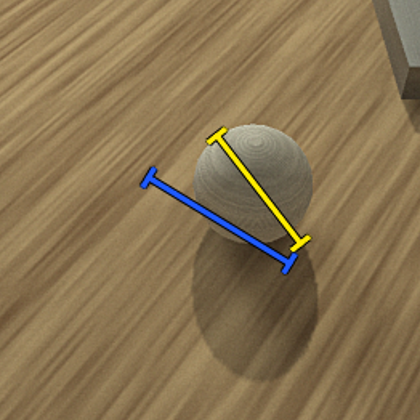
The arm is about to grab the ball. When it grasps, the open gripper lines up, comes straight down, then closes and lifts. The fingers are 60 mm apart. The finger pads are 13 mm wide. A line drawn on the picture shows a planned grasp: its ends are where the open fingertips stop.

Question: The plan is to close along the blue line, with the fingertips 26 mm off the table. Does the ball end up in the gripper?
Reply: No
